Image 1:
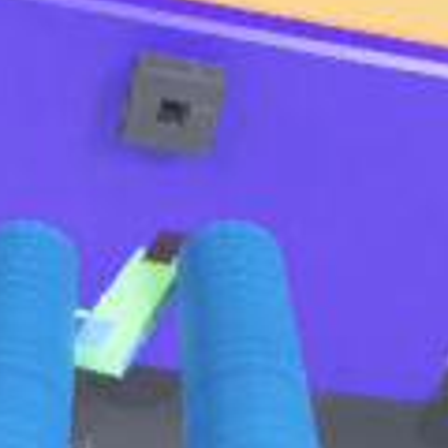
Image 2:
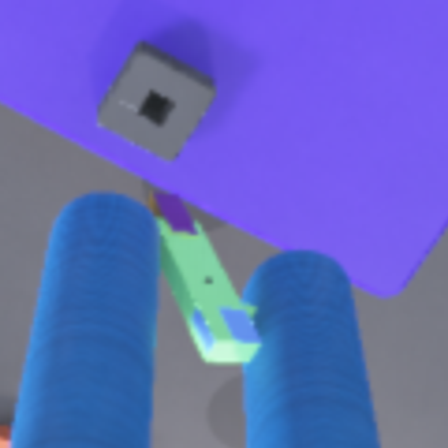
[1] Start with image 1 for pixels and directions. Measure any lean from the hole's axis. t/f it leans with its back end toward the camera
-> true
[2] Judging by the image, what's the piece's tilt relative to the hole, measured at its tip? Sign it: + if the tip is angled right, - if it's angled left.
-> 18.9°
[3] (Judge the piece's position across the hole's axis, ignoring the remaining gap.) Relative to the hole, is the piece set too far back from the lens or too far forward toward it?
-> Too far forward toward the lens, 1.1 mm.
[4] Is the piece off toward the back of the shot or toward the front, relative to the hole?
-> Toward the front
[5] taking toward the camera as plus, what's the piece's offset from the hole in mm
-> +1.1 mm
